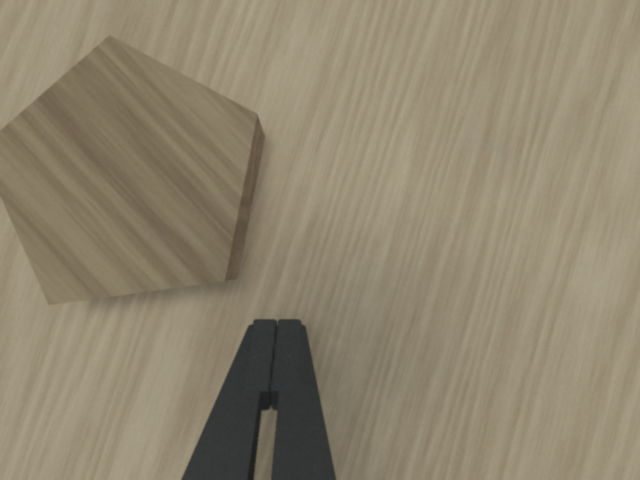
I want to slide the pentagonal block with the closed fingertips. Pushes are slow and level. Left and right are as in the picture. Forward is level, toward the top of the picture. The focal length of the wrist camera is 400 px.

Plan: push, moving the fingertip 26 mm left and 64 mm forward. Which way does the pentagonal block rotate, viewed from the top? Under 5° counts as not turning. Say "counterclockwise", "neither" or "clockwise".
counterclockwise
